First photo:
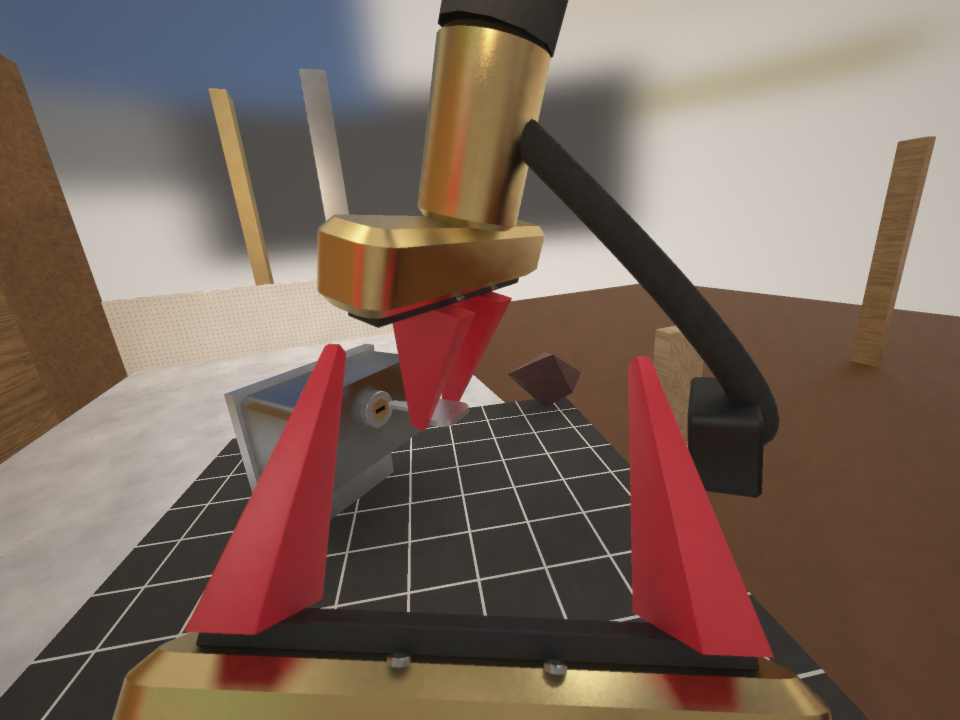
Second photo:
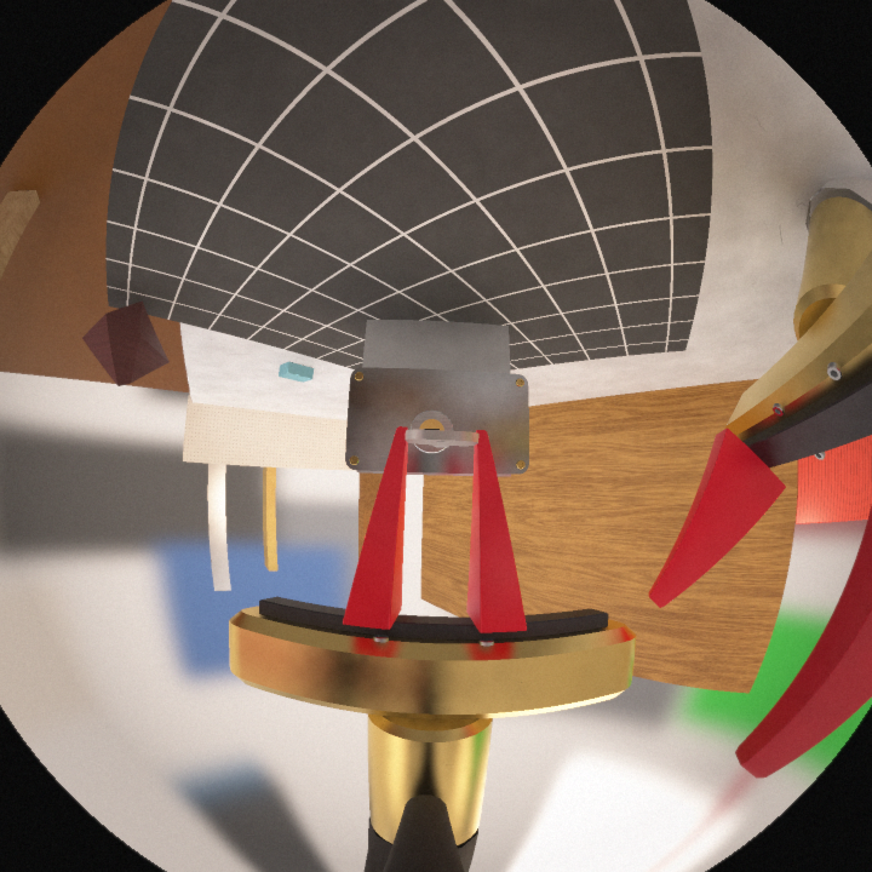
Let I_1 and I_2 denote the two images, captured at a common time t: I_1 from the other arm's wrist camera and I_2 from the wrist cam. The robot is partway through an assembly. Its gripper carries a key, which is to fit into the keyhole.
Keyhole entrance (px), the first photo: (380, 409)
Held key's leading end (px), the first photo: (389, 403)
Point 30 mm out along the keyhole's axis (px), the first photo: (416, 417)
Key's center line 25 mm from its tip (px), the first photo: (423, 409)
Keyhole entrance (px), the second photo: (431, 431)
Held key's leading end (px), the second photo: (440, 445)
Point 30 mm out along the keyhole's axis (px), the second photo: (434, 424)
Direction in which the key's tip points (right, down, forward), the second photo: [0.00, 0.10, 1.00]
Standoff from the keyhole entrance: 14 mm
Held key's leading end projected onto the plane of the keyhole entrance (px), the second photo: (438, 446)
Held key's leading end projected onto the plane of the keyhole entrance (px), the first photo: (373, 400)
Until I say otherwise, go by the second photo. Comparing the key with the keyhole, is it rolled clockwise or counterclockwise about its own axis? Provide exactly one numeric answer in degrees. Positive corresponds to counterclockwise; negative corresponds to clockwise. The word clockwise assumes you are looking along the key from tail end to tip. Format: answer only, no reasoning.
-1
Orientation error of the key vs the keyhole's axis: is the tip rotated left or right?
Right
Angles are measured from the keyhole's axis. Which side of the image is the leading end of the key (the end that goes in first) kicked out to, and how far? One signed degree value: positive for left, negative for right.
-3°
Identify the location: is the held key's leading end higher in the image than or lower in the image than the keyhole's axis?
Lower
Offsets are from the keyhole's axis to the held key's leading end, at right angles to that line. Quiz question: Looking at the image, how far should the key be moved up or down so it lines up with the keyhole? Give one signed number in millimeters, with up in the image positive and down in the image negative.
+8 mm
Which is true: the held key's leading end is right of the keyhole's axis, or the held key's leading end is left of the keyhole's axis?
Right
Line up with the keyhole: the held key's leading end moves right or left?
Left
